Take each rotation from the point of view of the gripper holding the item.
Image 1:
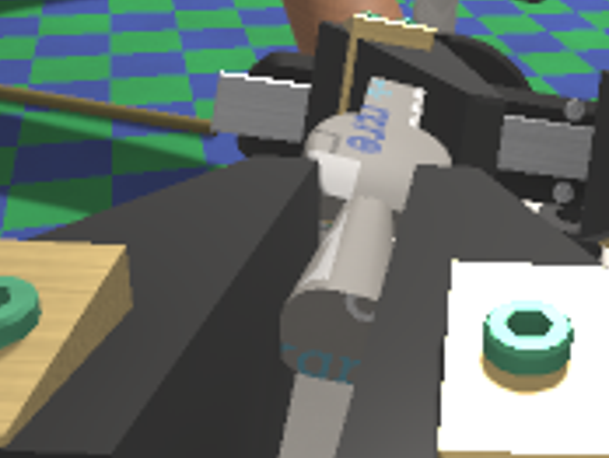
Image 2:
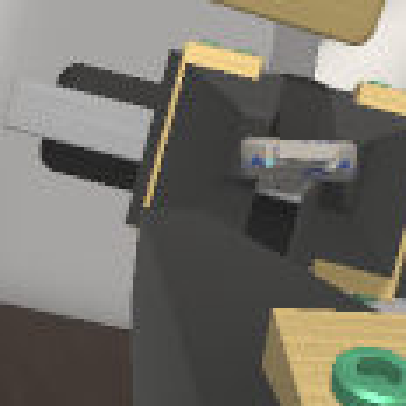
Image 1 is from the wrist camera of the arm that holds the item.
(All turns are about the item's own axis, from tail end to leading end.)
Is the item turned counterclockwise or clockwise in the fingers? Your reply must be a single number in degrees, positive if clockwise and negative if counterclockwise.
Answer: 12
